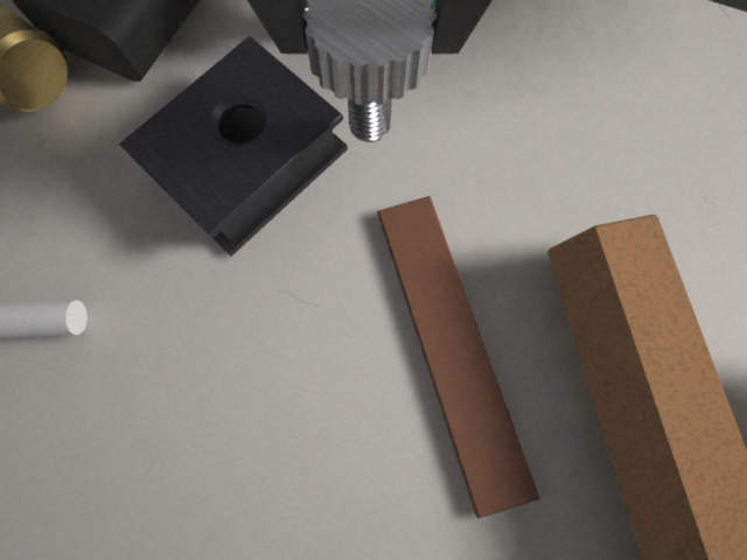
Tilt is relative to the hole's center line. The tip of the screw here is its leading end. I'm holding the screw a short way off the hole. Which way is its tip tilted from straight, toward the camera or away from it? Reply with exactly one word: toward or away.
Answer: toward
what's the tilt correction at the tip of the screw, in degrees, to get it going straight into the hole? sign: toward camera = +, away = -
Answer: -5°
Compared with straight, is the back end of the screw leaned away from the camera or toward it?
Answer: Away from the camera
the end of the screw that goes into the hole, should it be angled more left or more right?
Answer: right
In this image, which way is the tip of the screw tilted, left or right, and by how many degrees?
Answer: Left, 4 degrees
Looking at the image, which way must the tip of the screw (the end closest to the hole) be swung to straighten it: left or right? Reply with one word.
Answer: right
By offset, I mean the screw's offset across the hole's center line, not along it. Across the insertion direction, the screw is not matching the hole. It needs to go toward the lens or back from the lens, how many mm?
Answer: Back from the lens, 18.3 mm.
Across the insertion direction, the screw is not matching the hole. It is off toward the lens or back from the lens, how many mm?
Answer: Toward the lens, 18.3 mm.
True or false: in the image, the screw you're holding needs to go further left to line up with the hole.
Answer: True
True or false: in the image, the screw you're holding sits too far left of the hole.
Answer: False
